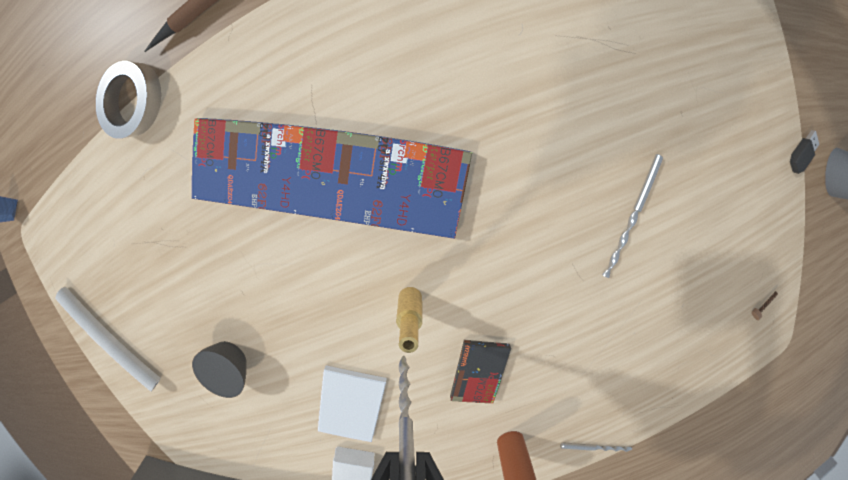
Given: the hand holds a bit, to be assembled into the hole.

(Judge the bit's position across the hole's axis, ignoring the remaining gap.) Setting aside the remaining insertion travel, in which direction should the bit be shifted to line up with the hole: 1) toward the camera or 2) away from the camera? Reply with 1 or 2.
1

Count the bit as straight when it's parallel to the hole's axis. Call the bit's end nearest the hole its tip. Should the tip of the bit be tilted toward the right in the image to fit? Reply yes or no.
yes

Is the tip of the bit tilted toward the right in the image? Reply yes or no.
no

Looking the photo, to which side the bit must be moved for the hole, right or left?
Right

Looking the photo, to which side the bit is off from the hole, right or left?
Left

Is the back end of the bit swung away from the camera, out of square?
No
